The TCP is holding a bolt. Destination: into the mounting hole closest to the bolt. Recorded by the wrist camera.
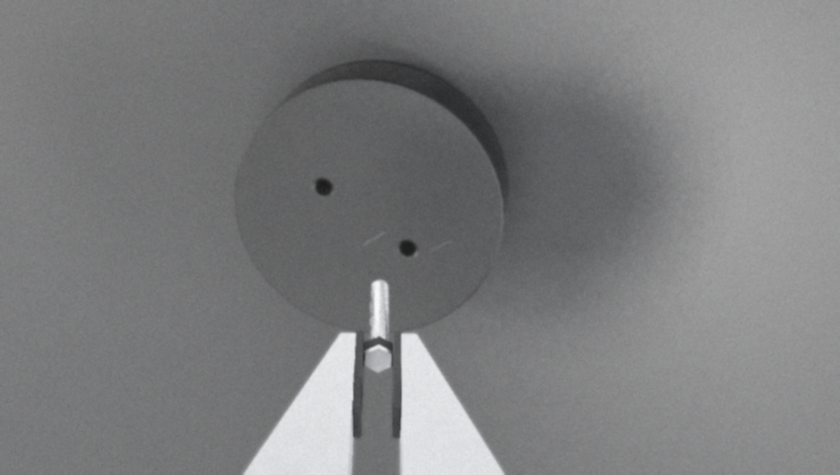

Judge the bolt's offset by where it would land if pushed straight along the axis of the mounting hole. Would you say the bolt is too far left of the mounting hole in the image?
Yes

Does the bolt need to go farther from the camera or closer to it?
Farther from the camera, by 1.0 mm.

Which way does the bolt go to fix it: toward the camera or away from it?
Away from the camera, 1.0 mm.

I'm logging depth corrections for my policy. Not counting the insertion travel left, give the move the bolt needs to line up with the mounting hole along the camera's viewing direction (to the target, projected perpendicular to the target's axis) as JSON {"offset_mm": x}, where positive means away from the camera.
{"offset_mm": 1.0}

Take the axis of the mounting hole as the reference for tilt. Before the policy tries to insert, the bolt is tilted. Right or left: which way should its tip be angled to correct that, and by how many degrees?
Right, 10 degrees

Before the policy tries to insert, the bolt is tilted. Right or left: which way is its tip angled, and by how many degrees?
Left, 10 degrees

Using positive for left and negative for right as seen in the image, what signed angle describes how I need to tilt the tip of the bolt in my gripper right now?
-10°
